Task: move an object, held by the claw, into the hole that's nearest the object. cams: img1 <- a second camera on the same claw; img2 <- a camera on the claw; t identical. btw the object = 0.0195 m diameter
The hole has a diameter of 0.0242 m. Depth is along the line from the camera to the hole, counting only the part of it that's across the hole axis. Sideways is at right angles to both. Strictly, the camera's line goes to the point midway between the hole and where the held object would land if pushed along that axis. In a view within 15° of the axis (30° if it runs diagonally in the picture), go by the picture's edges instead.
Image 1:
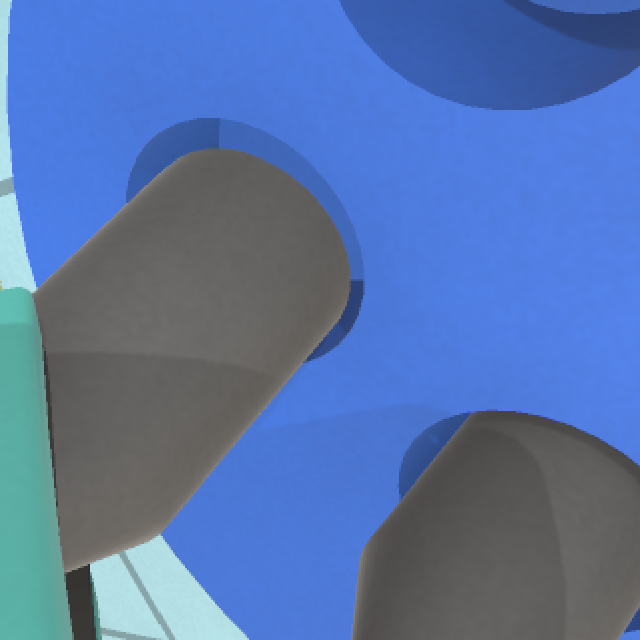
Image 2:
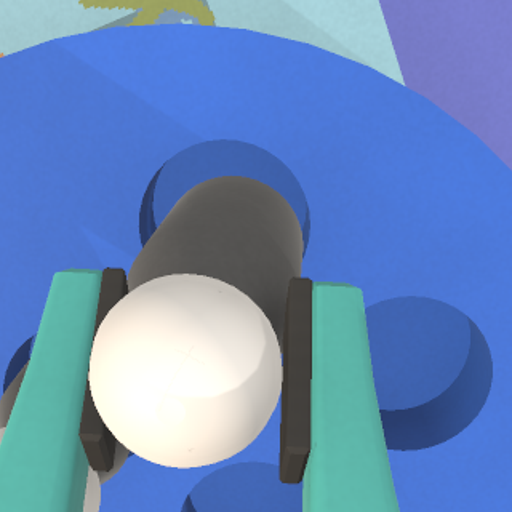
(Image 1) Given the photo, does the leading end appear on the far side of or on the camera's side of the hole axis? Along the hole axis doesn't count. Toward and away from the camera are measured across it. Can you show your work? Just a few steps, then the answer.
Image 1: leading end at (245,250), hole at (236,249)
Image 2: leading end at (232,244), hole at (223,226)
Let g be the gap along the axis, d the offset away from image 1's camera, and s the offset downward in image 1
s ≈ 0.6 mm
In image 1 it looks -0.5 mm out along the axis: 0.73 g + 0.69 d = -0.5
In image 2 it looks 1.9 mm across the axis (right is positive): -0.86 d - 0.51 s = 1.9
Solving: g = 1.7 mm, d = -2.6 mm
Answer: Camera's side
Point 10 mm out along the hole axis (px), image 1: (169,311)
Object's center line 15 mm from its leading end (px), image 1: (145,357)
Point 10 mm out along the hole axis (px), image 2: (219,242)
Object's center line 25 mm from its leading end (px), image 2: (211,300)
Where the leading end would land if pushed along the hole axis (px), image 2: (233,242)
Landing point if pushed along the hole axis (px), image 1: (257,240)
